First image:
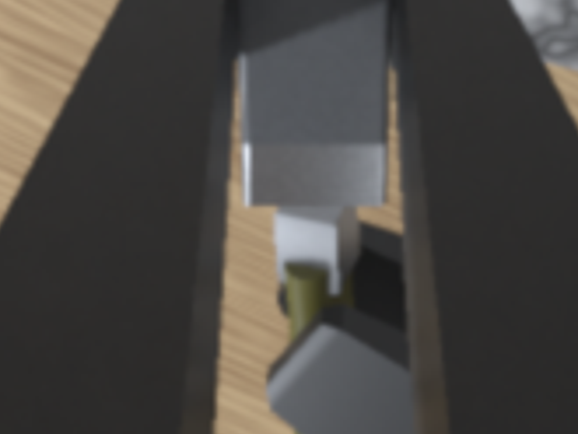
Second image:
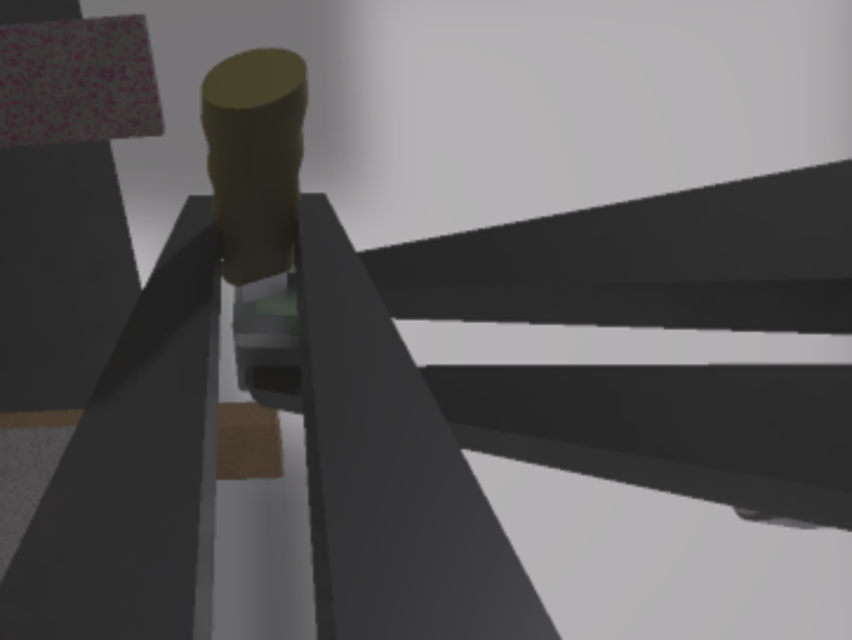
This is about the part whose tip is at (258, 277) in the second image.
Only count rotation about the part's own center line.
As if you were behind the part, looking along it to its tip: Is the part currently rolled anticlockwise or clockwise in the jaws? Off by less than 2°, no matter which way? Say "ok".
Anticlockwise
